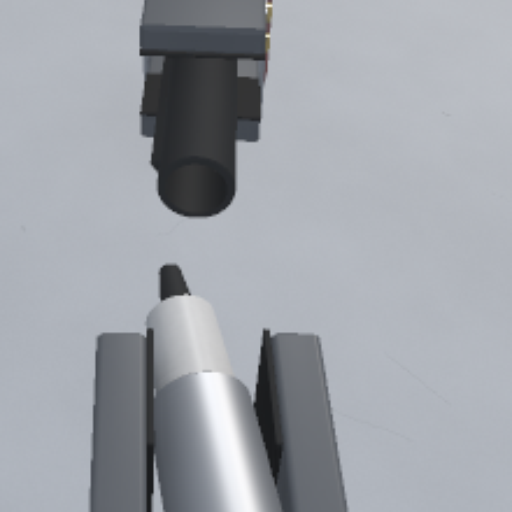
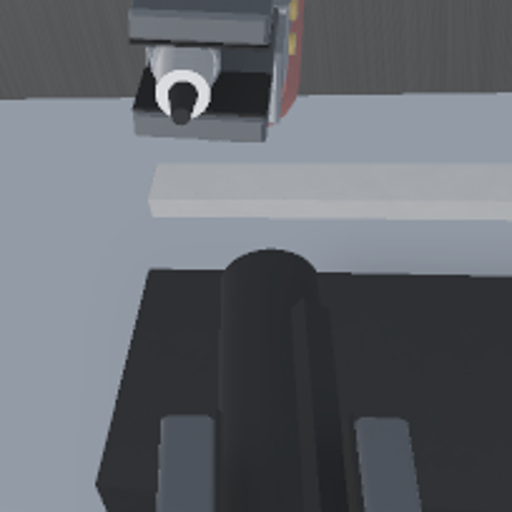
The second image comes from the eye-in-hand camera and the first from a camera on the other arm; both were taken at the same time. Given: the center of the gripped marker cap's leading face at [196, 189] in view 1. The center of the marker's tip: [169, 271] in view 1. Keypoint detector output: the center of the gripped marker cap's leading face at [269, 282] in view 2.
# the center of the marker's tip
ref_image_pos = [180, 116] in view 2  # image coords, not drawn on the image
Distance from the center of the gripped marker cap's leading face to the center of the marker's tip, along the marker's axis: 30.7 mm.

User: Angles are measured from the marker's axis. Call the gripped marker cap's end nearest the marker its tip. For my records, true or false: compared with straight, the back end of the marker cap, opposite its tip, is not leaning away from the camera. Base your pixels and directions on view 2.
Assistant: False
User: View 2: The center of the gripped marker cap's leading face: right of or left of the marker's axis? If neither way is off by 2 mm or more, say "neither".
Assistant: Right
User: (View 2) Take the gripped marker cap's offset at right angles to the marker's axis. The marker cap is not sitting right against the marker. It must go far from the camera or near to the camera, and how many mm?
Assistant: Near to the camera, by 9.3 mm.
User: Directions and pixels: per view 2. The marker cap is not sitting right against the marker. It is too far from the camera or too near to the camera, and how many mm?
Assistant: Too far from the camera, by 9.3 mm.
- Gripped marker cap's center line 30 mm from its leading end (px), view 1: [202, 86]
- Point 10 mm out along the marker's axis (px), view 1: [158, 220]
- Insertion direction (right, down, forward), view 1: [0.13, 0.55, -0.83]
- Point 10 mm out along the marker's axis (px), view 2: [178, 146]
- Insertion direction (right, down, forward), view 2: [0.01, -0.46, 0.89]
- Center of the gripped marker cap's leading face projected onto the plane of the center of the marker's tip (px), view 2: [263, 172]
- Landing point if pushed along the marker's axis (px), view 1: [235, 332]
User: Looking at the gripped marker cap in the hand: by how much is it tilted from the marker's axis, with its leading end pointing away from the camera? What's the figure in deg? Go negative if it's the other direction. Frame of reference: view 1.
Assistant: -3
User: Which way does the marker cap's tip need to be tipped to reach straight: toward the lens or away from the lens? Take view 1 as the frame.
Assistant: Away from the lens, by 3°.
